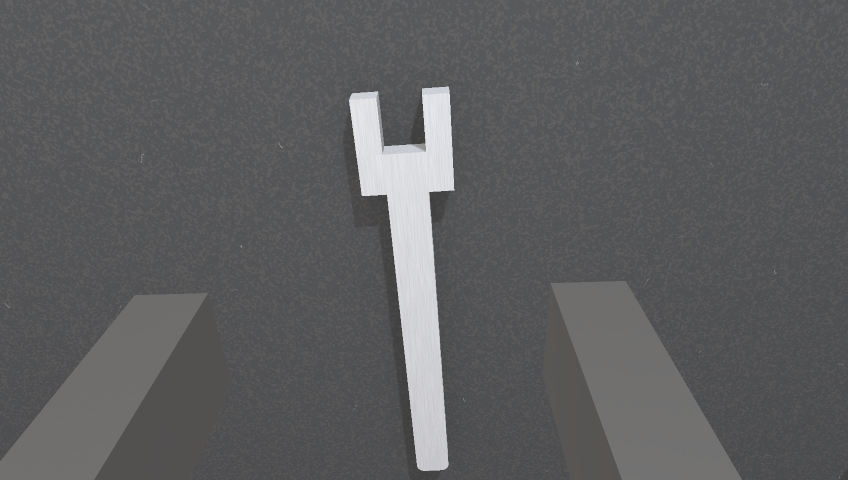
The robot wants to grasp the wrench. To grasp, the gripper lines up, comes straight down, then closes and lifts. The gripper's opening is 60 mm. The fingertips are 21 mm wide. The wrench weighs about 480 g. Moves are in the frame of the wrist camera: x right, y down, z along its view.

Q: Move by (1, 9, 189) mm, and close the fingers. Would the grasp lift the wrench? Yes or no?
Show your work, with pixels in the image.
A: Open fingertips: (354, 290) and (468, 287)
Their height above the table: 6 mm
Way in: clear.
The fingers overlap it by 6 mm from their tips.
Width at the pads: 20 mm
Once gripped, the pads press on it head-on.
Weight: about 480 g
Center of mass: (418, 295), 5 mm horizontally from the middle of where it's gripped
The pads can hold that.
Answer: Yes

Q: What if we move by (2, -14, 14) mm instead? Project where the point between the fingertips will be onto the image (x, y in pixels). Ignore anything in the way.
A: (396, 257)

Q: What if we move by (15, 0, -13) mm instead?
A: (469, 345)

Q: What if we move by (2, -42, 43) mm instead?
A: (404, 144)

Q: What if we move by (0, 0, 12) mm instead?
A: (387, 322)

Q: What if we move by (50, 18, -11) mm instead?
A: (677, 454)

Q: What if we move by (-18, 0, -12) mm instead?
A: (268, 344)
